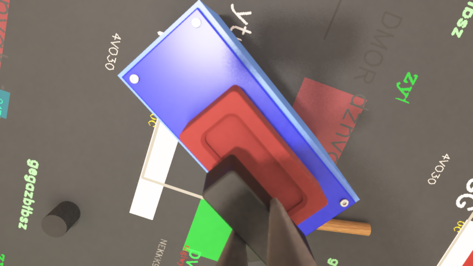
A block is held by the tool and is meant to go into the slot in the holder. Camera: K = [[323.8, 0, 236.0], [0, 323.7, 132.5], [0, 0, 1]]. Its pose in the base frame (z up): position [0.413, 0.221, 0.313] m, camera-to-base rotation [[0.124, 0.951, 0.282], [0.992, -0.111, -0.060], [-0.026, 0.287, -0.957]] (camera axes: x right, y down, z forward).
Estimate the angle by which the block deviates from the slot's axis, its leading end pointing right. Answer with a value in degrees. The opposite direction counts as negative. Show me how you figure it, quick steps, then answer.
Leading end at (256,206)
20 mm back along its center line: (260,227)
If it were straight, that would be at (258,229)
The difference has a component of 2.1 px right
At about 2.29 px/mm, that's 2.1 / 2.29 = 0.9 mm
Its back end leans asin(0.9 / 20) = 3° that way, so its leading end points left
Answer: -3
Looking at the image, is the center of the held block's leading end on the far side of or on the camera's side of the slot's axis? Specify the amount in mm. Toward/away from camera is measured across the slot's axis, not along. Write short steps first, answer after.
Leading end at (256,206), slot at (255,171)
Gap along the axis ≈ 12.5 mm
Pushed straight in, it lands at (256,194)
Its miss has a component of 23.4 px away from the camera
Scale that way ≈ 1.73 px/mm
Offset = 23.4 / 1.73 = 13.5 mm
Answer: 13.5 mm to the far side
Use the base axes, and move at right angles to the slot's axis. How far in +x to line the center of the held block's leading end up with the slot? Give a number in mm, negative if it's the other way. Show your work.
Move right ≈ 0.5 mm, along [0.04, 1.00, 0.00]
Move away from the camera ≈ -13.6 mm, along [1.00, -0.04, 0.00]
x: 0.5 × 0.04 + -13.6 × 1.0 = -13.6 mm
Answer: -13.6
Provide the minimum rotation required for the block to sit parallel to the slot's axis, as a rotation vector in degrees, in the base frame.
[3, 2, 0]
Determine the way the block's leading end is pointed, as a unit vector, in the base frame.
[0.04, -0.05, -1.00]
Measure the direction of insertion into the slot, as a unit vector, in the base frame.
[0.00, 0.00, -1.00]
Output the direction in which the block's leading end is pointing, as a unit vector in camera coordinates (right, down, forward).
[-0.02, -0.25, 0.97]
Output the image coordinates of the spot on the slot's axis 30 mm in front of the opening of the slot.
(257,198)
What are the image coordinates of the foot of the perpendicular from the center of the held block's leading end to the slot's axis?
(256,181)
